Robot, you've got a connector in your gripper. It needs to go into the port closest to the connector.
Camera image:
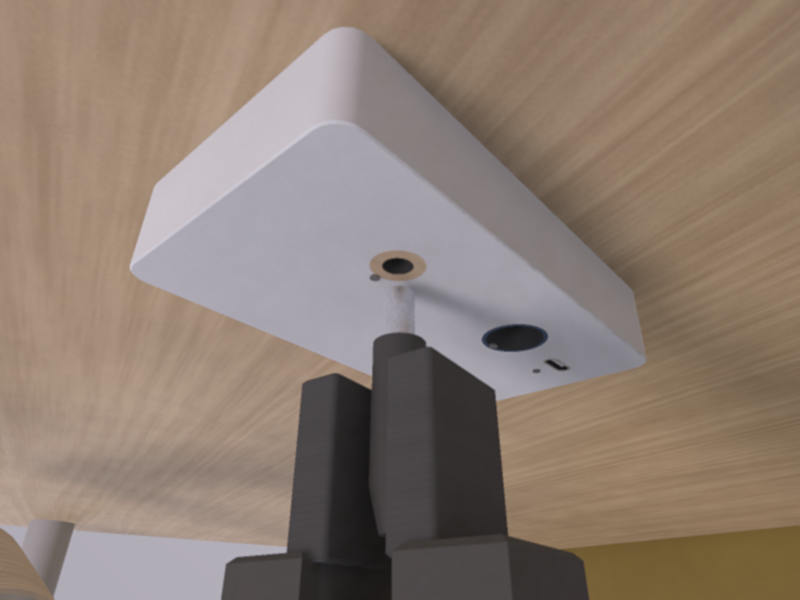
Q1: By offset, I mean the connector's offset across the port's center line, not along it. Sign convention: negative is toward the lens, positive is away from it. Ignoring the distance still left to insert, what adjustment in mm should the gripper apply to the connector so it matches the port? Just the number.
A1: -6
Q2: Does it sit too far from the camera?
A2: Yes.
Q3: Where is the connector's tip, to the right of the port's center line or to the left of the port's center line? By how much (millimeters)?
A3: 0 mm
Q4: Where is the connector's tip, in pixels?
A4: (399, 290)
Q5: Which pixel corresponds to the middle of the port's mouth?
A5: (397, 266)
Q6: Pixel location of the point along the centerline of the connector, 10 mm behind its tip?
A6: (399, 339)
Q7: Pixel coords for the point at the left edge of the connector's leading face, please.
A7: (389, 290)
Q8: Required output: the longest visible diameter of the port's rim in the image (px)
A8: 32
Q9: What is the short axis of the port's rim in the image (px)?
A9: 17
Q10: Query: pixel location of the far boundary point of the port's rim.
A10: (397, 274)
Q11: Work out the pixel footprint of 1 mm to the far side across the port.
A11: 3.0
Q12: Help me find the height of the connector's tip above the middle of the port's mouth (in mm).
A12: 2
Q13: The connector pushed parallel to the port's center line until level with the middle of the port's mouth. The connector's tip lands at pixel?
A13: (399, 282)
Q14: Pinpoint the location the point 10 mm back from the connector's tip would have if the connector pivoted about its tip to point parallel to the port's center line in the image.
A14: (398, 339)
